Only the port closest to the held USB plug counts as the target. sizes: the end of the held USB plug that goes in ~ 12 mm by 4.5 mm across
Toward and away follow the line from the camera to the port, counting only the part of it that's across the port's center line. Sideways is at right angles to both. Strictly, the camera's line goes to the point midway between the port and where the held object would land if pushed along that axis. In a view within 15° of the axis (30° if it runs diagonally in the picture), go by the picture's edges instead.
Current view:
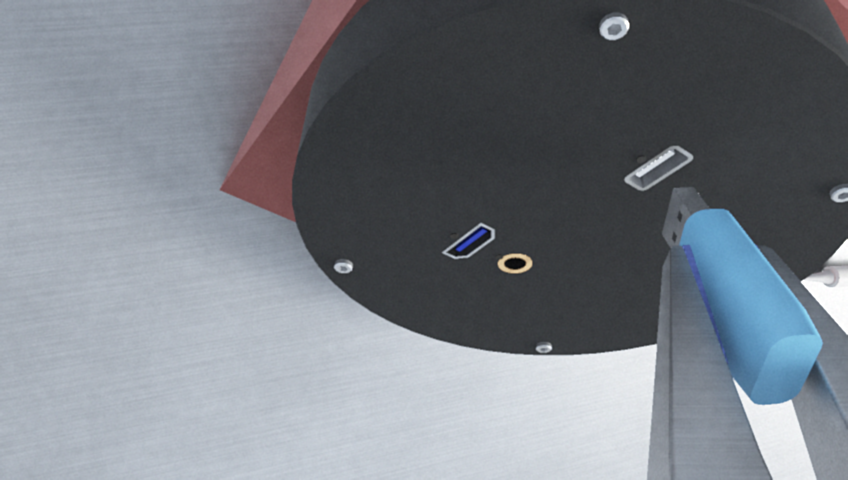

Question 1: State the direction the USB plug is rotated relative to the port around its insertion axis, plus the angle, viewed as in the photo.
counterclockwise, 35°
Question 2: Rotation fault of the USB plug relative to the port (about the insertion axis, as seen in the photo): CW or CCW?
CCW
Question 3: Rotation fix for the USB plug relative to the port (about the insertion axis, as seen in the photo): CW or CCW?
CW
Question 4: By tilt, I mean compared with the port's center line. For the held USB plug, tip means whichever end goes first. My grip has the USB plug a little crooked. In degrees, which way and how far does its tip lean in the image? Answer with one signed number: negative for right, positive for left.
13°
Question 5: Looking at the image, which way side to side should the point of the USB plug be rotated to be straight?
Right
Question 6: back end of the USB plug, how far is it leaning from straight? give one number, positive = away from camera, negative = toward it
-13°
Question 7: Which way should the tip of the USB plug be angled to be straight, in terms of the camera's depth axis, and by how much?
Toward the camera, 13°
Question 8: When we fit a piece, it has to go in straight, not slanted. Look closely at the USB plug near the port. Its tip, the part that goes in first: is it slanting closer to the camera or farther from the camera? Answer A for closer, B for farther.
B
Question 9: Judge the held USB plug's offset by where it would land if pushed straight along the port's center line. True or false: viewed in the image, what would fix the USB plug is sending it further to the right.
False
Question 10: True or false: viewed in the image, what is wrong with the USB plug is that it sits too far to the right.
True
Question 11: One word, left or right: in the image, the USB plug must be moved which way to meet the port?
left
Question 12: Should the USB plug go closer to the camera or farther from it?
Closer
